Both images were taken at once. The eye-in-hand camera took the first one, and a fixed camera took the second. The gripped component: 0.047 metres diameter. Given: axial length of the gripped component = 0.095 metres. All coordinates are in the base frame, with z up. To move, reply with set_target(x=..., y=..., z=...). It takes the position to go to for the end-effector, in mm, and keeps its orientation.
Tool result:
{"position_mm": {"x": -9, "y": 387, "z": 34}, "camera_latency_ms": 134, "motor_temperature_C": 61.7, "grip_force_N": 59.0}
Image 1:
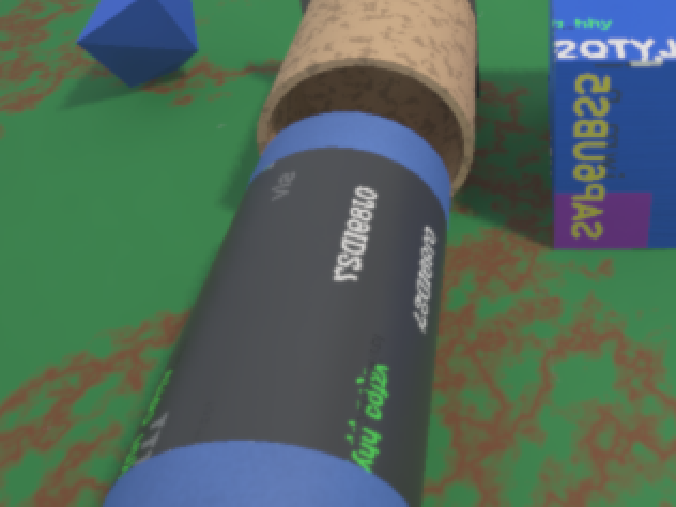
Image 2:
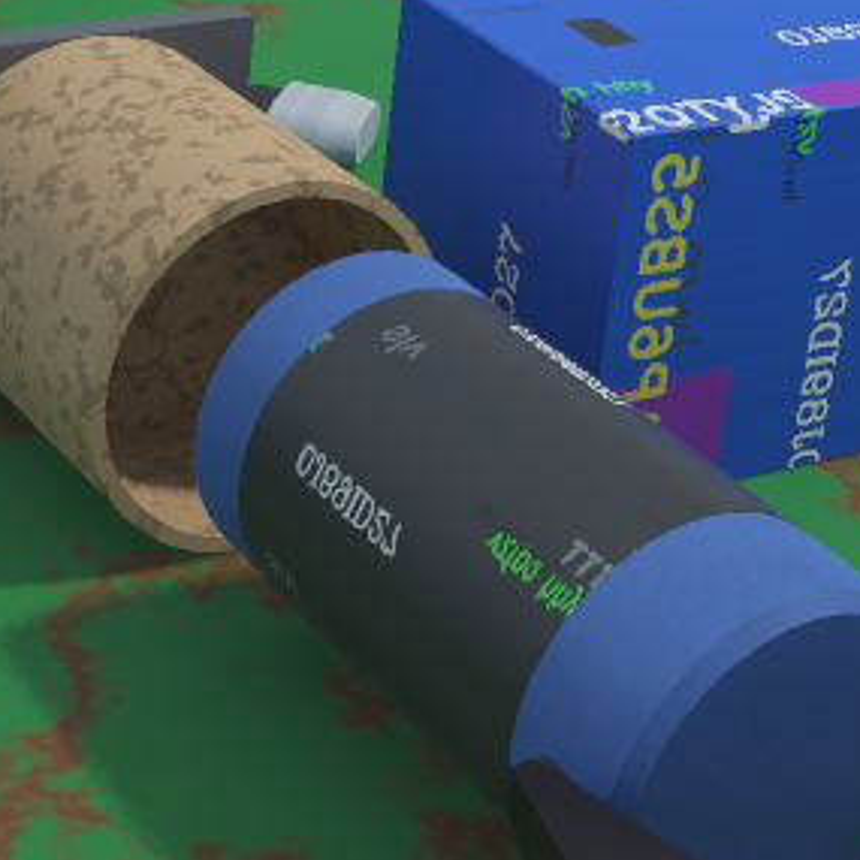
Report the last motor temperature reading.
61.7 C

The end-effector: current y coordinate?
387
